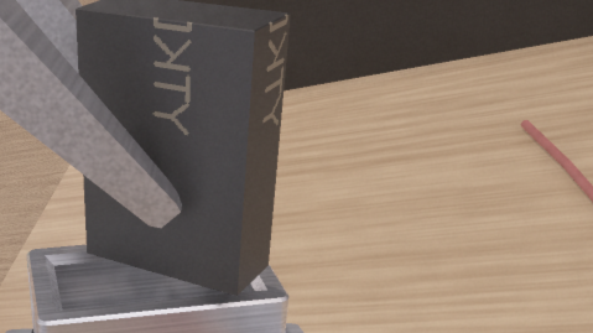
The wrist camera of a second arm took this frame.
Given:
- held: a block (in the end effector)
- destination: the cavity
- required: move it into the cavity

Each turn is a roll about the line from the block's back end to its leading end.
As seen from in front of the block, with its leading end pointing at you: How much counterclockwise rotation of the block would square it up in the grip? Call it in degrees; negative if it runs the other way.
-26.0
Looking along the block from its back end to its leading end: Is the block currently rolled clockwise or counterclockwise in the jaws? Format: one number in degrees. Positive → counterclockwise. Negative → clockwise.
-26.0
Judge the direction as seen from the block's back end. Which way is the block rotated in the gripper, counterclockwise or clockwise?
clockwise
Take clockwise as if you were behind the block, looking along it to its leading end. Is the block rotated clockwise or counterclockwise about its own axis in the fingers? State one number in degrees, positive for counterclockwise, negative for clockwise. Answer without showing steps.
-26.0
